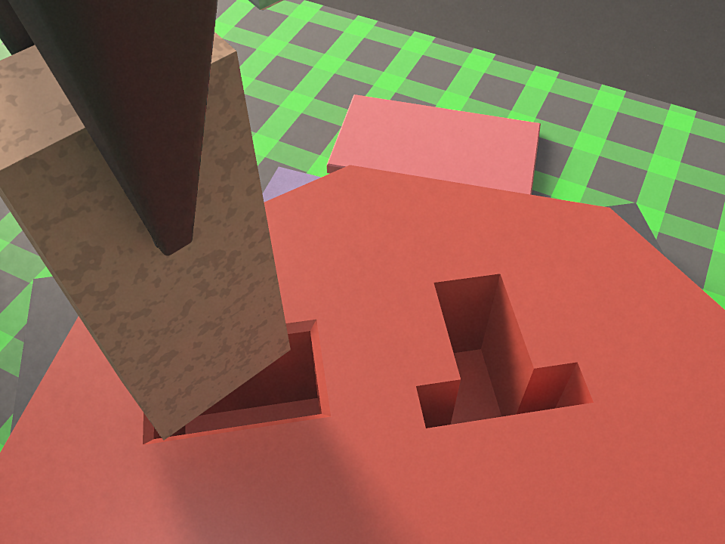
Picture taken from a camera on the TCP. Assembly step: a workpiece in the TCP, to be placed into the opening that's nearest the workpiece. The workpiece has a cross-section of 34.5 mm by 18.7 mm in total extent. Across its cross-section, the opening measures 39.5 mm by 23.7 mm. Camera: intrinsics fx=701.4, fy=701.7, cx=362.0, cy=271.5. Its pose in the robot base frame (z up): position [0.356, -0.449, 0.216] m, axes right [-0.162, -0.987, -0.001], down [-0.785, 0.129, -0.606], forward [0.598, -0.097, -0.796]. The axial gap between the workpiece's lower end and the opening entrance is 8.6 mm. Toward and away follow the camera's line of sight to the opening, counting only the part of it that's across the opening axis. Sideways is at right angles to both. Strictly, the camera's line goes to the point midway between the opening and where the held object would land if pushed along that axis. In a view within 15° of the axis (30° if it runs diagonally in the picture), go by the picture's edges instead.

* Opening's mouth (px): (234, 378)
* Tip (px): (206, 365)
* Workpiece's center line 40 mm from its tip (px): (167, 267)
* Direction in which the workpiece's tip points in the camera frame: [0.00, 0.56, 0.83]
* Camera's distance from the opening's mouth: 17.6 cm
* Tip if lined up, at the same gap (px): (229, 360)
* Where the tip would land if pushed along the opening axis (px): (213, 382)

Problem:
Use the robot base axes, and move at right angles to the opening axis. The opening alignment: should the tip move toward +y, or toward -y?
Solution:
-y

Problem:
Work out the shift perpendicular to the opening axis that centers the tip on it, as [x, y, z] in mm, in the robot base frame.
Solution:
[0.4, -5.2, 0.0]

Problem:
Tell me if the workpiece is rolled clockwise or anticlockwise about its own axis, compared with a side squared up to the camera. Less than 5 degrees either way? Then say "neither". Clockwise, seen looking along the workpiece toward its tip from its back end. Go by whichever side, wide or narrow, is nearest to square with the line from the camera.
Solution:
Anticlockwise

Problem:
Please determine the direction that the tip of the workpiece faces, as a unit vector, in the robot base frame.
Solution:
[0.05, -0.01, -1.00]

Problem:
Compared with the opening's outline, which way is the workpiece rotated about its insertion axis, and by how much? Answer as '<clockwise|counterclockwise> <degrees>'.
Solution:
counterclockwise 31

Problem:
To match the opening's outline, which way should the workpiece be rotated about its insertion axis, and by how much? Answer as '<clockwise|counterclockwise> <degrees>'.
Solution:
clockwise 31

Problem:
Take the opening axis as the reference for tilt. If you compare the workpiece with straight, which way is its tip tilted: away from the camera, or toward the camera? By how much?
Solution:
Away from the camera, 3 degrees
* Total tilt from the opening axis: 3 degrees
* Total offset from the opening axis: 5.3 mm
